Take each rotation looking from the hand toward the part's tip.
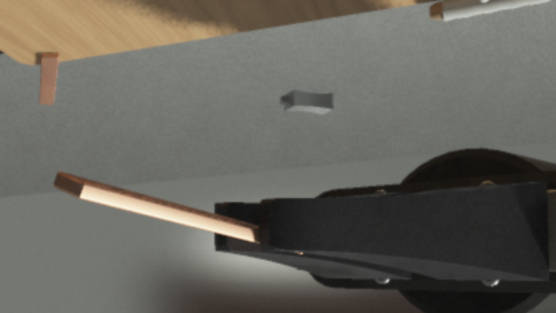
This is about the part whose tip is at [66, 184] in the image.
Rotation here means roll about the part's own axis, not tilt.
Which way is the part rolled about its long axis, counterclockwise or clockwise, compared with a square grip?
Counterclockwise
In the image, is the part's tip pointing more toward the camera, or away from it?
Toward
